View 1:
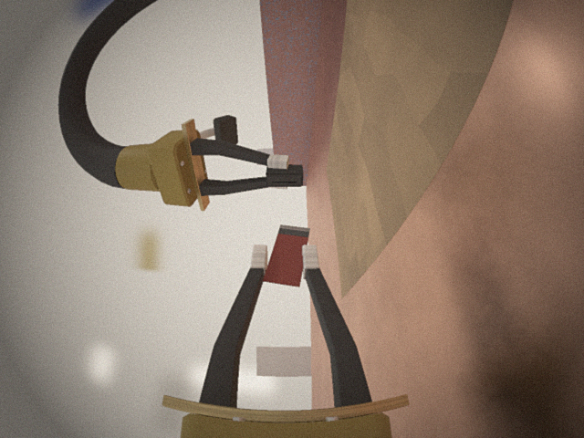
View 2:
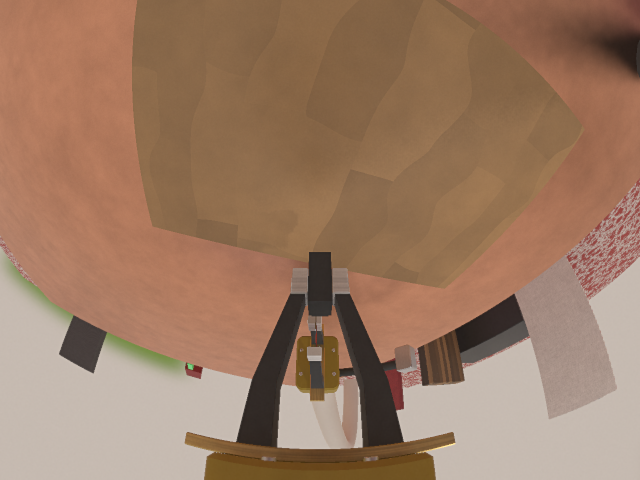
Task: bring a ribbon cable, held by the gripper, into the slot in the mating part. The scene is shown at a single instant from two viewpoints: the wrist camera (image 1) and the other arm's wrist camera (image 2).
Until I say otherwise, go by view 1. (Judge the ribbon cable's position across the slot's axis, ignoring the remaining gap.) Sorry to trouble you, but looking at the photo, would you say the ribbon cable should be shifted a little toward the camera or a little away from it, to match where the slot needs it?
toward

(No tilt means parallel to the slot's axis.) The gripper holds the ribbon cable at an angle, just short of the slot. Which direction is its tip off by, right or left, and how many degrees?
Right, 11.0 degrees

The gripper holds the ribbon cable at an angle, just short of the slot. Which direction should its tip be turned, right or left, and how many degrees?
Left, 11.0 degrees

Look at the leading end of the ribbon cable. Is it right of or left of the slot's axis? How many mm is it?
right, 8.4 mm

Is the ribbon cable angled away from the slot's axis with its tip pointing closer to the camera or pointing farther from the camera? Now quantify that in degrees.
farther, 0.6°
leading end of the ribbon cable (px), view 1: [295, 226]
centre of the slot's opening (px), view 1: [284, 182]
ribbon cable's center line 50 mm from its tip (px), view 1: [281, 280]
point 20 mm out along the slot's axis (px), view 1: [284, 194]
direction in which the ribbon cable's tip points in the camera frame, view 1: [0.17, -0.63, 0.76]
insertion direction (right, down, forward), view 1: [-0.02, -0.65, 0.76]
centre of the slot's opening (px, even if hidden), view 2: [320, 294]
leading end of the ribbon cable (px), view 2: [315, 318]
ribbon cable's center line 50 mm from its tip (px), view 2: [316, 344]
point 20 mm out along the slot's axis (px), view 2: [320, 307]
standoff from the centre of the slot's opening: 58.4 mm
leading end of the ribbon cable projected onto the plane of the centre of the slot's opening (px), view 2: [314, 284]
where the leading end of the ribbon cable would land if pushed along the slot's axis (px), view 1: [293, 185]

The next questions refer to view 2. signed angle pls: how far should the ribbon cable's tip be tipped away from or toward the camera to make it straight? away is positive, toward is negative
-11.0°

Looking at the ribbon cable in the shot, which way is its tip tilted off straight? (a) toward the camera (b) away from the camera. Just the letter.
b
